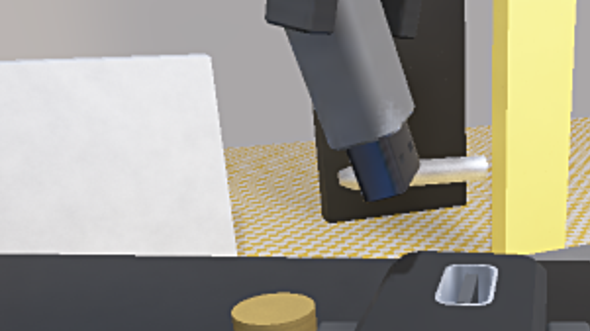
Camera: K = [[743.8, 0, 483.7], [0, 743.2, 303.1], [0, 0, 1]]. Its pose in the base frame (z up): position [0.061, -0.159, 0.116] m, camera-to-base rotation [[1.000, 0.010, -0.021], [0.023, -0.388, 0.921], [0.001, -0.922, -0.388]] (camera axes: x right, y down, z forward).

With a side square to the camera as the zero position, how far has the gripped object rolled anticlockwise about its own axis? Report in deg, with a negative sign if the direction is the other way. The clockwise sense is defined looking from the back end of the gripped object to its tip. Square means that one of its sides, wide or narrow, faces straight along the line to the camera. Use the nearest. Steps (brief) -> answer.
Across its tip, its midline runs from (373, 188) to (414, 178)
Square to the camera, that would run from (373, 190) to (415, 176)
So it's rolled about 18° clockwise
So: -18

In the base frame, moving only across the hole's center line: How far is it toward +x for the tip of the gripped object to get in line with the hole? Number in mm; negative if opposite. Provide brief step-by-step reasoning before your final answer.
Move to the right ≈ 12.7 mm, along [1.00, 0.10, 0.00]
Move further from the camera ≈ -7.8 mm, along [-0.10, 1.00, 0.02]
x: 12.7 × 1.0 + -7.8 × -0.1 = 13.5 mm
So: 13.5

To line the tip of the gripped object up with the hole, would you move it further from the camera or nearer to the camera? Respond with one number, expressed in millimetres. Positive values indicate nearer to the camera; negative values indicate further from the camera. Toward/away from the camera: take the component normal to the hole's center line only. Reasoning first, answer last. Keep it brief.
Tip at (394, 183), hole at (467, 283)
Gap along the axis ≈ 16.5 mm
Pushed straight in, it lands at (398, 269)
Its miss has a component of 15.8 px further from the camera
Scale that way ≈ 2.03 px/mm
Offset = 15.8 / 2.03 = 7.8 mm
So: 7.8

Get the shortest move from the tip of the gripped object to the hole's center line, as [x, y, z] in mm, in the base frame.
[13.4, -6.5, -0.2]

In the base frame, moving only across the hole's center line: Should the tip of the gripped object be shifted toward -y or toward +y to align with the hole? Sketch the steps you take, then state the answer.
Move to the right ≈ 12.7 mm, along [1.00, 0.10, 0.00]
Move further from the camera ≈ -7.8 mm, along [-0.10, 1.00, 0.02]
y: 12.7 × 0.1 + -7.8 × 1.0 = -6.5 mm
So: -y

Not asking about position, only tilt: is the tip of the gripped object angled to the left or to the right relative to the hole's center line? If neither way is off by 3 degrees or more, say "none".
Right

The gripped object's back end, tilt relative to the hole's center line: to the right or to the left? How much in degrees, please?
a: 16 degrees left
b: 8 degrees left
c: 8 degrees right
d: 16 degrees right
a

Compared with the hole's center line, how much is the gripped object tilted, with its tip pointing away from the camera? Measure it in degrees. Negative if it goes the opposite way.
1

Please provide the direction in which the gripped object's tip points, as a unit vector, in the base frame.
[0.27, 0.07, -0.96]
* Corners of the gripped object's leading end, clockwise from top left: (384, 173), (423, 163), (405, 194), (362, 205)
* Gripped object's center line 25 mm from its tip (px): (344, 41)
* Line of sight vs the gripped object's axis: 76 degrees
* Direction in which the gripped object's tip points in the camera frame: [0.28, 0.86, 0.43]
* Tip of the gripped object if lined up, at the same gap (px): (467, 193)
